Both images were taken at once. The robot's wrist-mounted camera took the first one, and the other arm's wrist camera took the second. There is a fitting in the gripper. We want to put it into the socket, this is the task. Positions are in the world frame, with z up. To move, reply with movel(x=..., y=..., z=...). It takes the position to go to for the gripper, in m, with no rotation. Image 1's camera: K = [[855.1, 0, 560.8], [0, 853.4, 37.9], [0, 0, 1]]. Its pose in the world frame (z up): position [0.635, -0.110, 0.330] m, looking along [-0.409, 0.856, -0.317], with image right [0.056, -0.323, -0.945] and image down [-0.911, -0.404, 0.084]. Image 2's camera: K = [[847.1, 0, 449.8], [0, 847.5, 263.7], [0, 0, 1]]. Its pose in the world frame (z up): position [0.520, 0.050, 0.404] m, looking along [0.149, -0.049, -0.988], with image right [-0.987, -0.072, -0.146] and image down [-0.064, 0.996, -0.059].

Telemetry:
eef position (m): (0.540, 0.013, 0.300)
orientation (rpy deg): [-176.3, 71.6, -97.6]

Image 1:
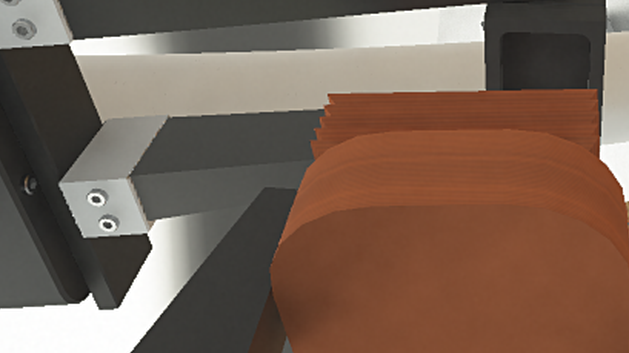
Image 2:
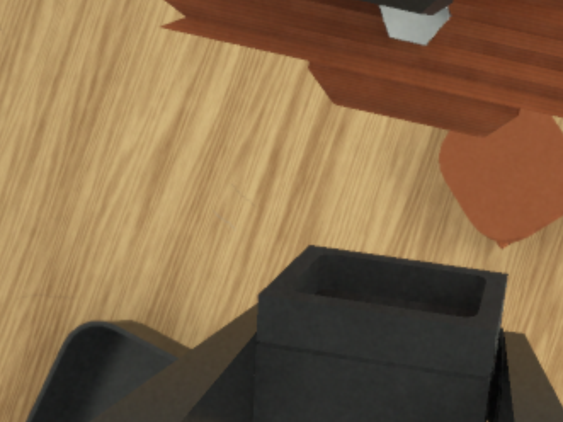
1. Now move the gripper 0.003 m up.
movel(x=0.540, y=0.013, z=0.303)
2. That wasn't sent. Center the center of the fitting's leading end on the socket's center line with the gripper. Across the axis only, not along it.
movel(x=0.543, y=0.009, z=0.290)
